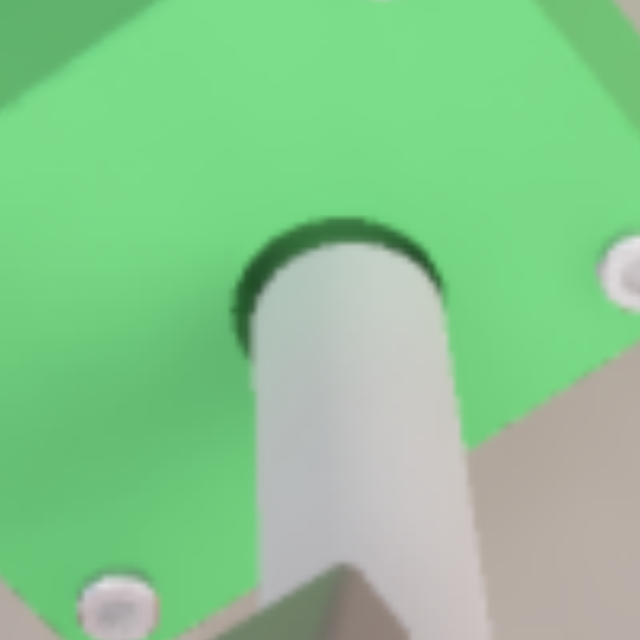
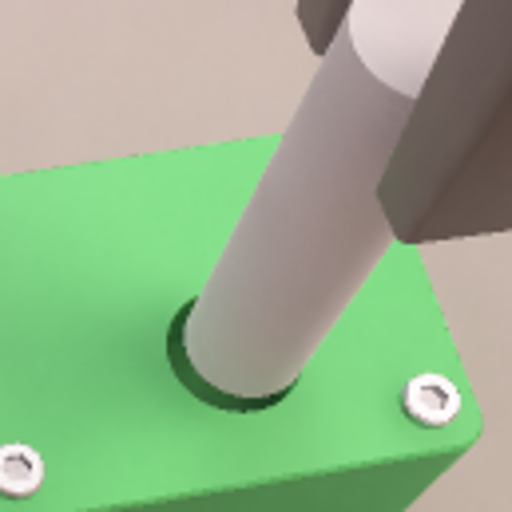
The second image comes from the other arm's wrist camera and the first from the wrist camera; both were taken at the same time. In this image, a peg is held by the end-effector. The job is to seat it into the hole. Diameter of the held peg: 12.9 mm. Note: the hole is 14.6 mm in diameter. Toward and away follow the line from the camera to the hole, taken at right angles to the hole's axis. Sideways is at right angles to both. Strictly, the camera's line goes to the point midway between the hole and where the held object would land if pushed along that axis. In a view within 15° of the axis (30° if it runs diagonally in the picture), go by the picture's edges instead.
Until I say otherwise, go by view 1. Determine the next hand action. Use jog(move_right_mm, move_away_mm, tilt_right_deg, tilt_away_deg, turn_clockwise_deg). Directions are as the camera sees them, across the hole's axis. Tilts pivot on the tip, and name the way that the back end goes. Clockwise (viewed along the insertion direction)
jog(-0.5, 0.1, 0, 0, 0)

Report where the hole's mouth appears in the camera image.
(339, 310)

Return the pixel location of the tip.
(348, 326)

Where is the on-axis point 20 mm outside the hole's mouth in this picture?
(353, 482)

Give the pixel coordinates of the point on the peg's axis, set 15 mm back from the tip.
(359, 454)

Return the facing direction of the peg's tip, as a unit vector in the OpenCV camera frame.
[-0.10, -0.43, 0.90]

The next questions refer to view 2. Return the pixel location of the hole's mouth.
(234, 349)

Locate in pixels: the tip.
(245, 341)

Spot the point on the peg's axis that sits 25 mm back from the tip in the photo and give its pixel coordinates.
(314, 227)

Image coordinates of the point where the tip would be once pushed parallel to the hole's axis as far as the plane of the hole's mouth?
(239, 350)

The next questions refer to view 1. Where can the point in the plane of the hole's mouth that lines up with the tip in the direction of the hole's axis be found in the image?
(347, 308)
